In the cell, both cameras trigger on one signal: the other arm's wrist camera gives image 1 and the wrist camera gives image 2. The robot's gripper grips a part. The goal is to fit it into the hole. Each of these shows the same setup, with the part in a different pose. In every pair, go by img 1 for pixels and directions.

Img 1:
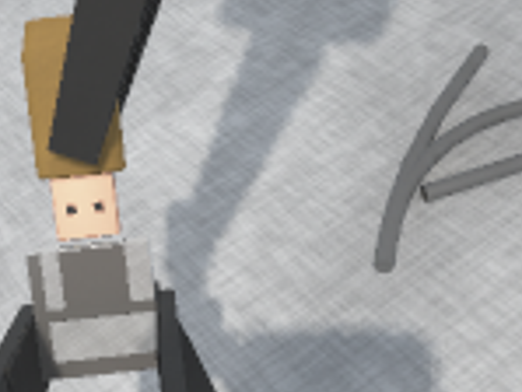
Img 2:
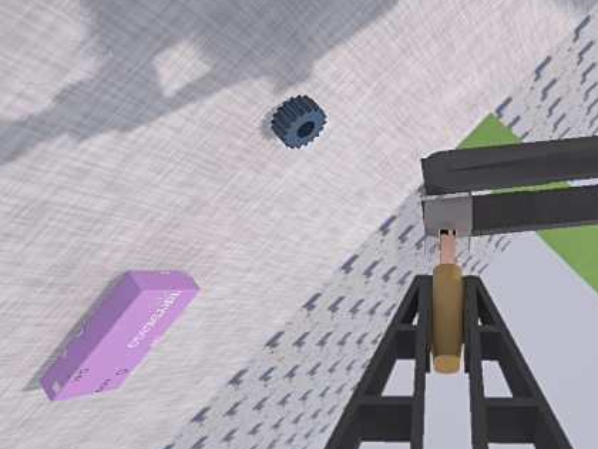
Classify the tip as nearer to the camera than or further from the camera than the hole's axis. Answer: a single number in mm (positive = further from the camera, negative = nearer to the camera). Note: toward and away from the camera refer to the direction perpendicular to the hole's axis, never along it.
0.0

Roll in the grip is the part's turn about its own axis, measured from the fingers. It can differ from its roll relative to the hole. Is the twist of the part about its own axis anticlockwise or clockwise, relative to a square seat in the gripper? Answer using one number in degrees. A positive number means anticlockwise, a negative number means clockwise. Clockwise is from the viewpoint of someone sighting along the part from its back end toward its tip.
0

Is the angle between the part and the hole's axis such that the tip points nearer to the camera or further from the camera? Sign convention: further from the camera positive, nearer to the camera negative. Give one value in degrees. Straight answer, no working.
0

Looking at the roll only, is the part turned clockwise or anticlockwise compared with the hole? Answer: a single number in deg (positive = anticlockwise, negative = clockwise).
0

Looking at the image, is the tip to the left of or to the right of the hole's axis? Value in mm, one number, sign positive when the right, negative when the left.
0.0
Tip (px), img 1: (89, 237)
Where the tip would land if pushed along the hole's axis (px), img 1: (90, 245)
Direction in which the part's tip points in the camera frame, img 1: [0.11, 0.99, 0.13]
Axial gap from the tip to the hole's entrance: 1.5 mm

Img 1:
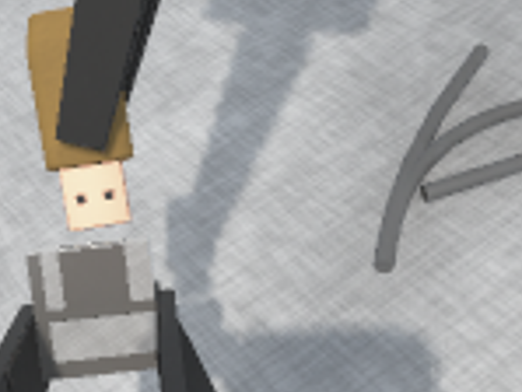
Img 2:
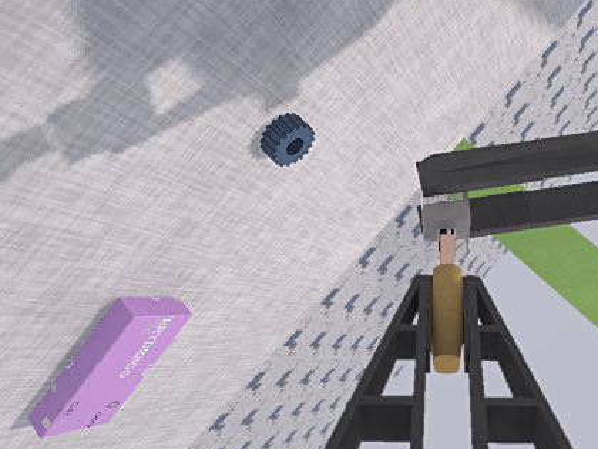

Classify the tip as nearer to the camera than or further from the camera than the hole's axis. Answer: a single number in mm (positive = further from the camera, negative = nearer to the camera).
-0.3

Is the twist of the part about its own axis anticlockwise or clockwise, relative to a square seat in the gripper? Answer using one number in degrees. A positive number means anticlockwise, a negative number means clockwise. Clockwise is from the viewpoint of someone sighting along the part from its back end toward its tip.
0

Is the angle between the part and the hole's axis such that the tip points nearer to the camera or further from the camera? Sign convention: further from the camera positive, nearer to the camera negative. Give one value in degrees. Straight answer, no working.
-4

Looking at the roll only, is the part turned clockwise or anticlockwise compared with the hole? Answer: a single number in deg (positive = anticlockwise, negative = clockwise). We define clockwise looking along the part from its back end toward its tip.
0

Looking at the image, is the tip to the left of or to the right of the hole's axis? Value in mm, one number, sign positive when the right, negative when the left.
+2.4
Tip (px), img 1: (101, 226)
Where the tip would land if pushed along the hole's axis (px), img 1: (103, 243)
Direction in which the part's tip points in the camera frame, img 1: [0.16, 0.98, 0.06]
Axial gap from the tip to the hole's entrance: 3.3 mm

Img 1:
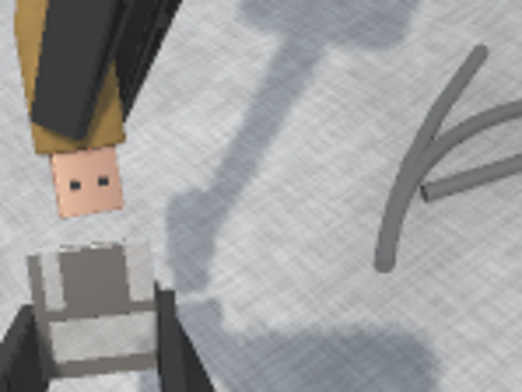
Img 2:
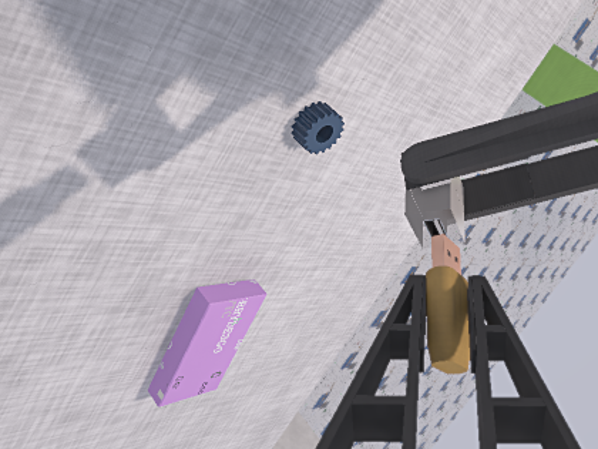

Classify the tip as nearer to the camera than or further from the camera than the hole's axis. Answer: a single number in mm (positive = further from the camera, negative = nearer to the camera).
-3.8

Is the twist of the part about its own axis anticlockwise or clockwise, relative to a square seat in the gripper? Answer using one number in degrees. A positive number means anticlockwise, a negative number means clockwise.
+29

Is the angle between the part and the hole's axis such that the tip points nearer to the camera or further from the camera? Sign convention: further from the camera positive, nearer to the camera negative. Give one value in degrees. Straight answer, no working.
0

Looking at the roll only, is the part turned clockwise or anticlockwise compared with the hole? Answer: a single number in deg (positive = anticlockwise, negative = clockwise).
+15

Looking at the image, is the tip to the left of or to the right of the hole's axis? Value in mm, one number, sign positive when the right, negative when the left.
+1.0
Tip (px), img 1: (92, 213)
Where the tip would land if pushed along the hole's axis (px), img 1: (96, 245)
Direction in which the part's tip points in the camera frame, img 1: [0.15, 0.98, 0.14]
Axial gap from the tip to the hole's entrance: 6.2 mm

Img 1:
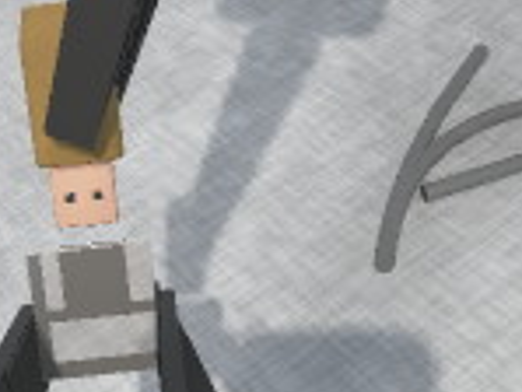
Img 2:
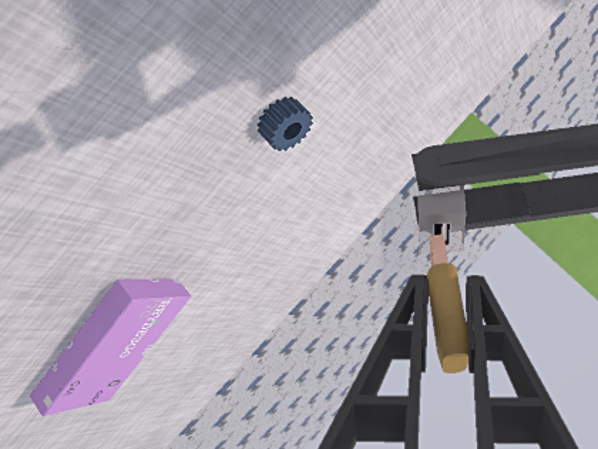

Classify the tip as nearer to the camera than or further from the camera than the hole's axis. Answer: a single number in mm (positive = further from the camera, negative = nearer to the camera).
+1.8

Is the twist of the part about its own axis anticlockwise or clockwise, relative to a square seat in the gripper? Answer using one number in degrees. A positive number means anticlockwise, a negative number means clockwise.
0

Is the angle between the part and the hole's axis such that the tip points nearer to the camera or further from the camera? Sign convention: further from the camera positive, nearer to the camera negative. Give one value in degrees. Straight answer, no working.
+6

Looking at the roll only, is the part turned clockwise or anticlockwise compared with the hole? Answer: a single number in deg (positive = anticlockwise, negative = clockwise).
0

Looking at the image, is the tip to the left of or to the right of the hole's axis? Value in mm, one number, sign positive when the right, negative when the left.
+0.1
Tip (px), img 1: (88, 224)
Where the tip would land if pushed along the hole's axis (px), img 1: (91, 244)
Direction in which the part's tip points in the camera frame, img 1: [0.10, 0.97, 0.22]
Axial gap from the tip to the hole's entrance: 4.0 mm

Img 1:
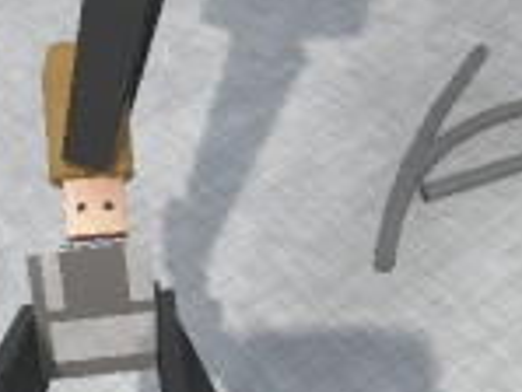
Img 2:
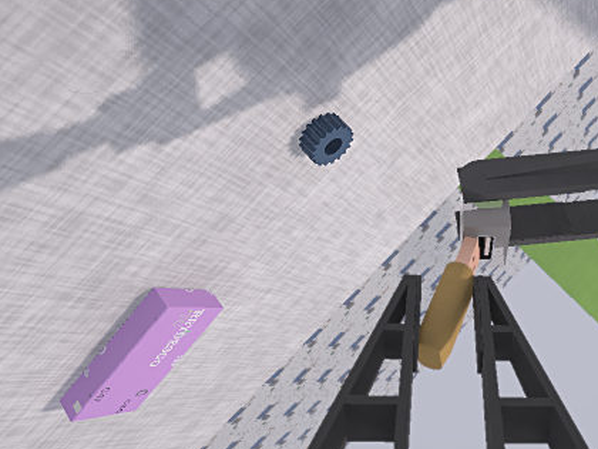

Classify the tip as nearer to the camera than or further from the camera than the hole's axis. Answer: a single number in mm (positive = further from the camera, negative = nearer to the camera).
+4.0

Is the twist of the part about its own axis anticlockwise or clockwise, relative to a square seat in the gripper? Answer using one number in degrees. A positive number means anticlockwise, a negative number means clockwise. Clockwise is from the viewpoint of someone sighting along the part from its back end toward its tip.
+5

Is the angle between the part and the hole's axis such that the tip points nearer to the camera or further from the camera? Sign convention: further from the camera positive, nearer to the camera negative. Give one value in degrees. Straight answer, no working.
-19

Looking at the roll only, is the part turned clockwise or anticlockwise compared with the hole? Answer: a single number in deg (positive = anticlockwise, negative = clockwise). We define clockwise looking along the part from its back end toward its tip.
+5

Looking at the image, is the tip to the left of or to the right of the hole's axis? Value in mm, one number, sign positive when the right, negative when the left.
+1.5
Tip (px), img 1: (97, 237)
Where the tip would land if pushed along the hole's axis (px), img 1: (98, 242)
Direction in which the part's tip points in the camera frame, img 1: [0.10, 0.97, -0.21]
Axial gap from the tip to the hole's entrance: 1.0 mm
